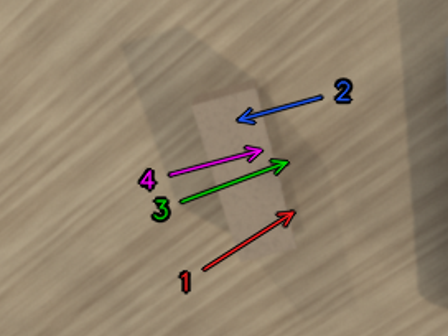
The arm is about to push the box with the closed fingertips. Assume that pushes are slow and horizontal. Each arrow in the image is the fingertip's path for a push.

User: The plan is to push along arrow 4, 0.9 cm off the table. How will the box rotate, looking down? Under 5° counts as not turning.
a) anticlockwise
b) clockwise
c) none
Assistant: b
